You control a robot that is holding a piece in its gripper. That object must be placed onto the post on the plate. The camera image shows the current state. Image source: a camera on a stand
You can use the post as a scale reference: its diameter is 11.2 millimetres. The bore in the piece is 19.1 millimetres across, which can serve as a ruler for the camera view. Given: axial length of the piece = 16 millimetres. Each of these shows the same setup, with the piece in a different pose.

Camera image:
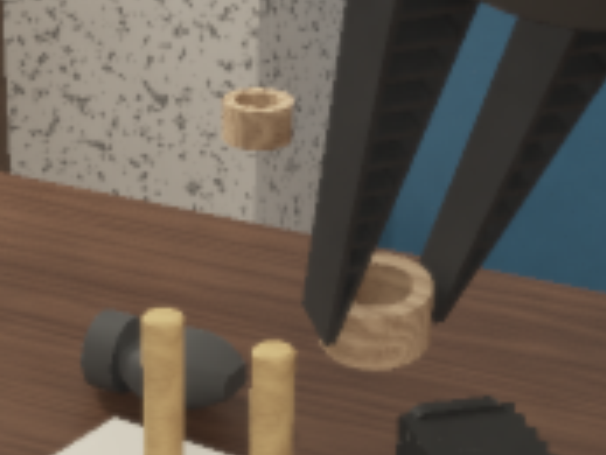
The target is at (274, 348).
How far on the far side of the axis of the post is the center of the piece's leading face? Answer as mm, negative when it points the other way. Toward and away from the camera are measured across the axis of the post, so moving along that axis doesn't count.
3.2
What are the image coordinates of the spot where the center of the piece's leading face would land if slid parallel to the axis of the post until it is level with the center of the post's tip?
(374, 347)

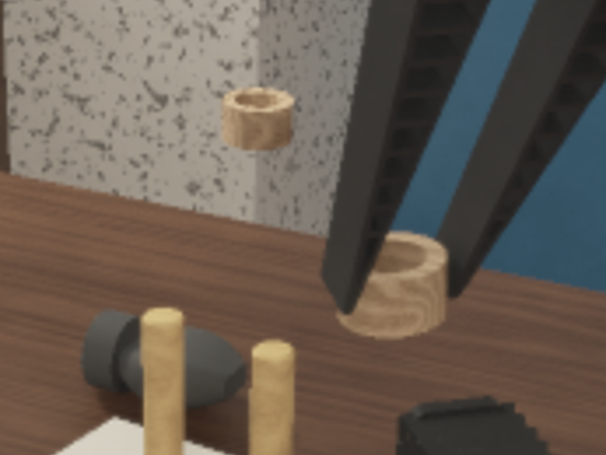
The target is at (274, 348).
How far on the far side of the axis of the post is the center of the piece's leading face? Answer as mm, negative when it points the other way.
16.0
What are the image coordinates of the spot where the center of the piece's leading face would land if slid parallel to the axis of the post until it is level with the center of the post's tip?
(391, 326)

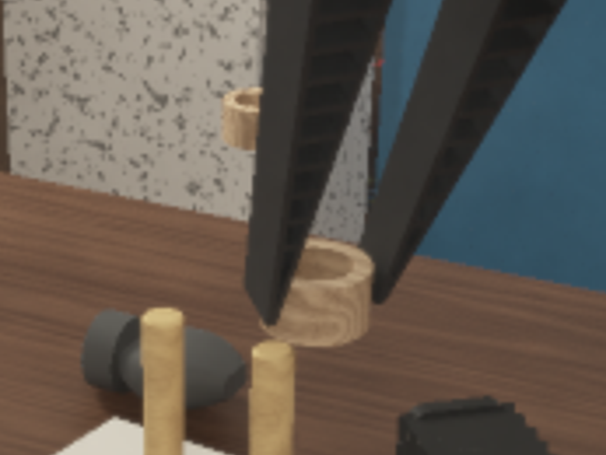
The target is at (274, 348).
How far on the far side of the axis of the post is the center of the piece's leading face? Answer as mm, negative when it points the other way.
5.0
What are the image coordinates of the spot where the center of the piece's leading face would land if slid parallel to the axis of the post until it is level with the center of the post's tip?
(313, 341)

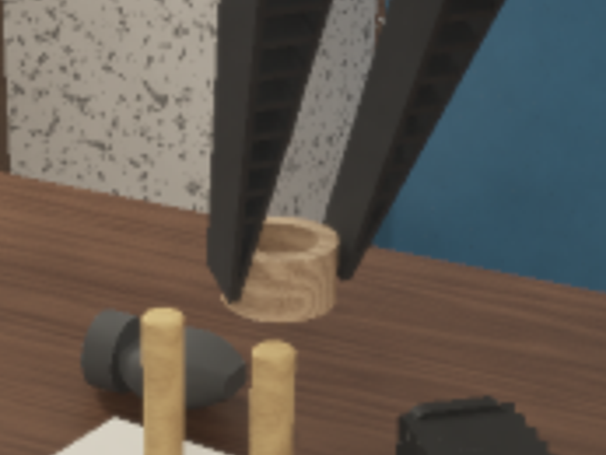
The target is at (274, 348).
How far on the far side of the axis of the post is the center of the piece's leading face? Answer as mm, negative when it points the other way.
-3.0
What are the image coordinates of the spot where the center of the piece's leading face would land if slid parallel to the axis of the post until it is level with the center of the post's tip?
(277, 354)

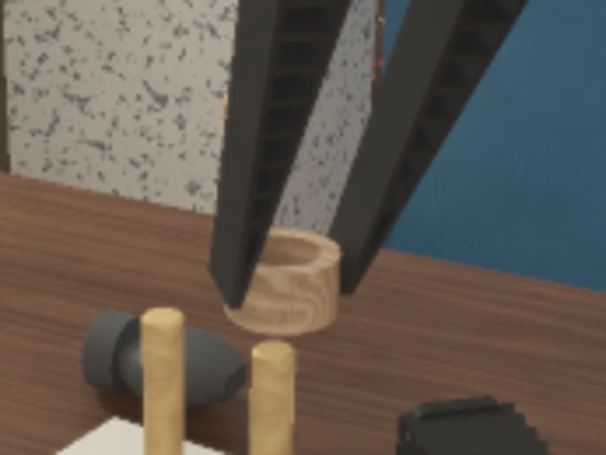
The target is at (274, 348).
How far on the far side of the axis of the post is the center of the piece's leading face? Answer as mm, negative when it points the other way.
-2.8
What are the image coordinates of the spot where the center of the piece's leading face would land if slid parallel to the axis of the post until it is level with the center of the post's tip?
(280, 353)

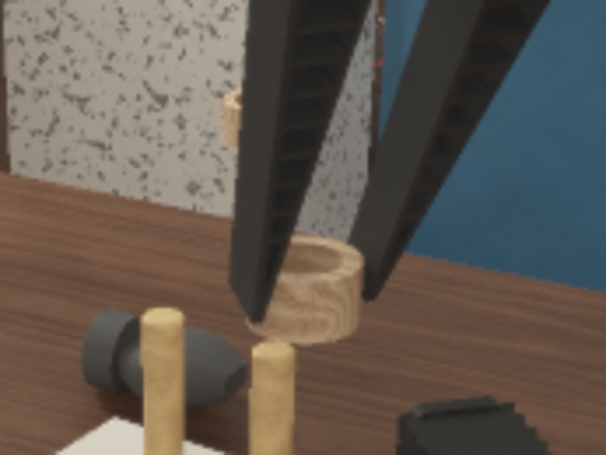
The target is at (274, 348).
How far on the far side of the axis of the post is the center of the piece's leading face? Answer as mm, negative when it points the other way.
-14.1
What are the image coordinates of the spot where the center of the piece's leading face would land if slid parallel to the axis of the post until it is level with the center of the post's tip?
(300, 374)

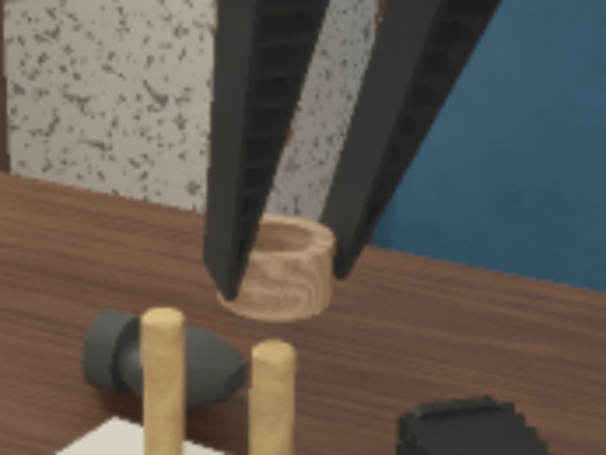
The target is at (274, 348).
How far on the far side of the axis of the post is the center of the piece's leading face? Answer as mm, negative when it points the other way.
0.0
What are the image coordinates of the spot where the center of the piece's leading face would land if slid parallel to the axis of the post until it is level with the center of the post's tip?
(274, 348)

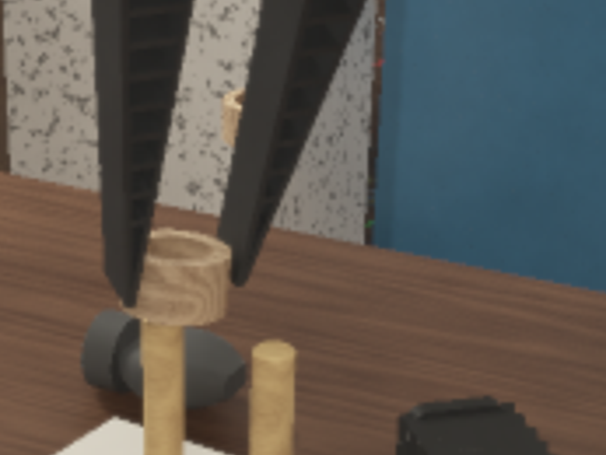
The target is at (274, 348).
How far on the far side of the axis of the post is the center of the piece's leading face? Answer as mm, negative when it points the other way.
20.4
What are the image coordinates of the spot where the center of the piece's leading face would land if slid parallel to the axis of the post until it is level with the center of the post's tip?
(172, 313)
